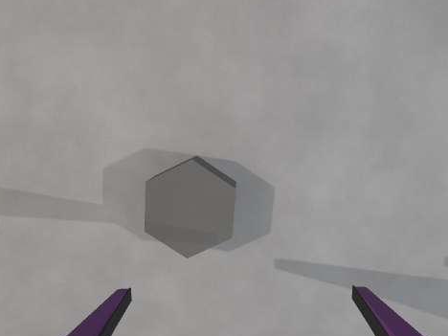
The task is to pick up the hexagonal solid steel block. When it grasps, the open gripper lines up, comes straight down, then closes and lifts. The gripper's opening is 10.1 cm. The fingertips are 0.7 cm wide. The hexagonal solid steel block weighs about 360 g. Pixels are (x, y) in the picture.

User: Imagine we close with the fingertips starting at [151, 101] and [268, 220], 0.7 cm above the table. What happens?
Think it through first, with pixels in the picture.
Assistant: Way in: clear.
The fingers overlap it by 1.2 cm from their tips.
They meet a corner or a slope.
That's too steep for friction to hold.
Answer: It slips out as the fingers close.
